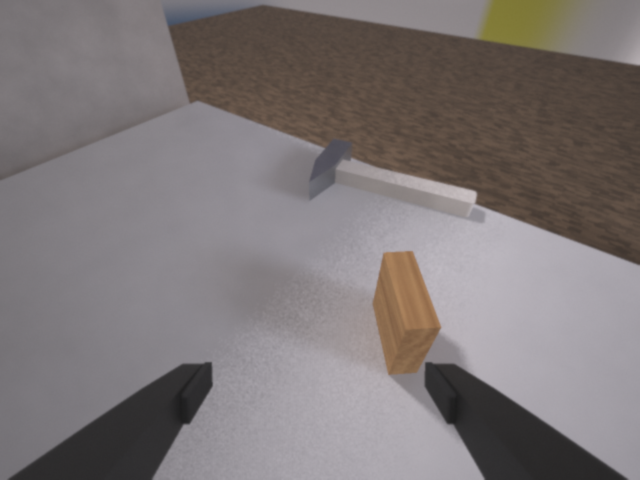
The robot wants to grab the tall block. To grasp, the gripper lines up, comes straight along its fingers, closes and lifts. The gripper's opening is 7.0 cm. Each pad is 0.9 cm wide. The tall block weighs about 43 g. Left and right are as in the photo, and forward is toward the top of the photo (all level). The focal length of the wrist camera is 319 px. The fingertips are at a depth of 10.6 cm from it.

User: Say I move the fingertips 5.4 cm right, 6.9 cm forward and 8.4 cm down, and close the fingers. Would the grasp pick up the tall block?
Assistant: Yes.
